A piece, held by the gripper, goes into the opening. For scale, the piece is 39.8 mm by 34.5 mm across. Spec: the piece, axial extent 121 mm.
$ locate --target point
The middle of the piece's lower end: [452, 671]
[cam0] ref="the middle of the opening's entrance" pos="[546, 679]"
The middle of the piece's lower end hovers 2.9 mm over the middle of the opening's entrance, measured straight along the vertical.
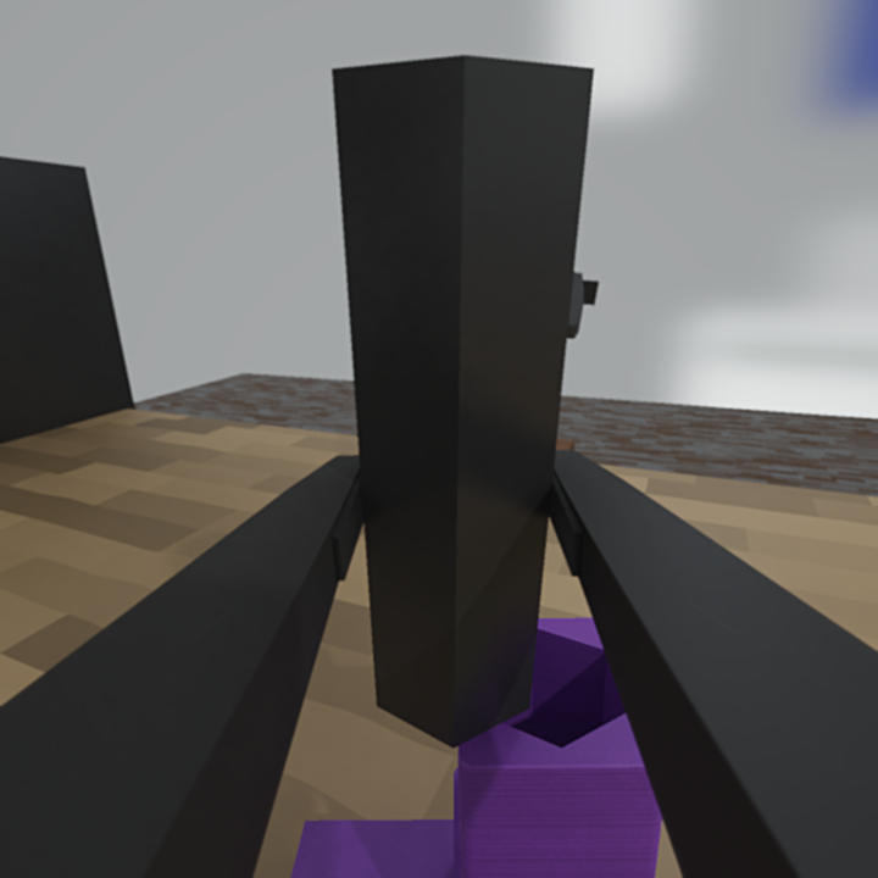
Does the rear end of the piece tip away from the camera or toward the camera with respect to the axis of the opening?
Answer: toward

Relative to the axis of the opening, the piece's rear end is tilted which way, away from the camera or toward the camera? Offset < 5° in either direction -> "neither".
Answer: toward

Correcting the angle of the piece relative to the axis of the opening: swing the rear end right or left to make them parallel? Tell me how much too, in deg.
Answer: 3° left

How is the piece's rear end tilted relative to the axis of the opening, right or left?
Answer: right

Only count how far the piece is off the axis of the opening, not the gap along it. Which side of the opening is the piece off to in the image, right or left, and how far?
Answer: Left, 22.5 mm

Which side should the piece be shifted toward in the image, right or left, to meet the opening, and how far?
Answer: Right, 22.5 mm

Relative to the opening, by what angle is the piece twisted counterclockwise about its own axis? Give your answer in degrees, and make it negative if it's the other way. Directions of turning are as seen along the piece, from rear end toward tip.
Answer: 0
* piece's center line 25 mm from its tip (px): [453, 590]
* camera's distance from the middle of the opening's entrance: 15.0 cm
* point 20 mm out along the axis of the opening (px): [548, 608]
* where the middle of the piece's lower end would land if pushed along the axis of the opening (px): [452, 681]
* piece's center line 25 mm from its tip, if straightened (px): [449, 581]
